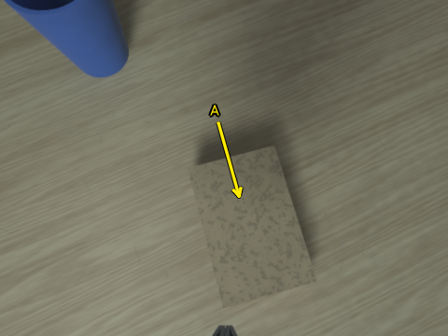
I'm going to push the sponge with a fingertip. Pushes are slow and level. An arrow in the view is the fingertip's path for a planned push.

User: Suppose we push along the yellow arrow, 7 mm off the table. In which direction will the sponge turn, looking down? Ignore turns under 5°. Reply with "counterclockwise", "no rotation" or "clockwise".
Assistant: no rotation

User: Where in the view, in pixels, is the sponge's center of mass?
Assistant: [249, 225]

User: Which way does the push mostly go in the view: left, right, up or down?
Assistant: down

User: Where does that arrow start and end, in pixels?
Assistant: From [218, 123] to [239, 196]
